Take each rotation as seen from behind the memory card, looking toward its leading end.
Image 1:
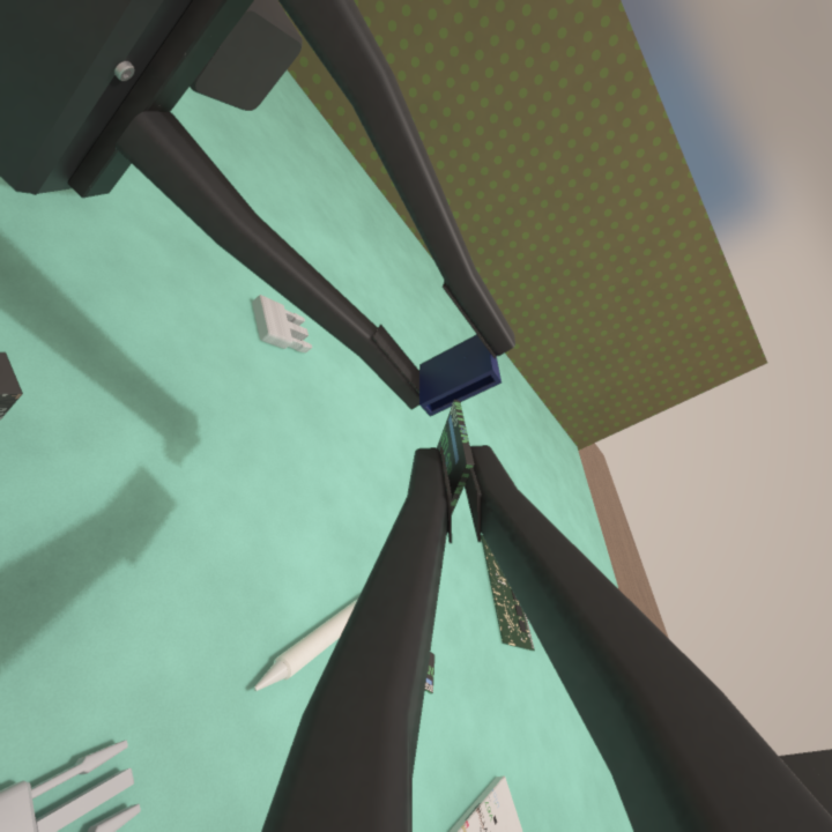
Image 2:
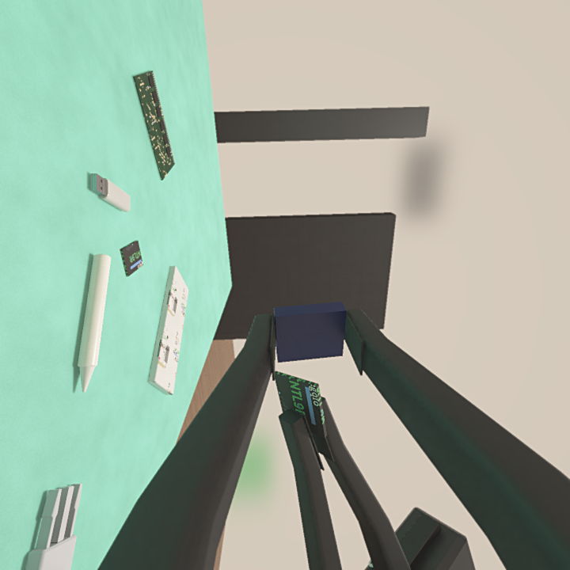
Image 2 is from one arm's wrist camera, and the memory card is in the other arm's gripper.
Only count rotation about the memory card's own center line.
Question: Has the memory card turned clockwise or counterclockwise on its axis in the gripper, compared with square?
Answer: clockwise
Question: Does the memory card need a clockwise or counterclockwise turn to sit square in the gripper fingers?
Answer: counterclockwise
